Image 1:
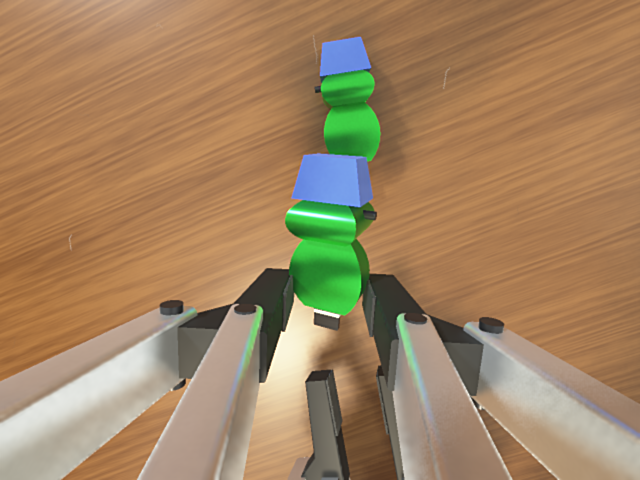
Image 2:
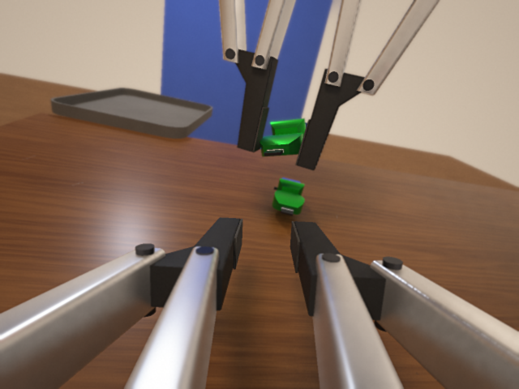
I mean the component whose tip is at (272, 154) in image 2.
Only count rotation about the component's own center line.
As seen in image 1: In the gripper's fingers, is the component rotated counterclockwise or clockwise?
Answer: clockwise
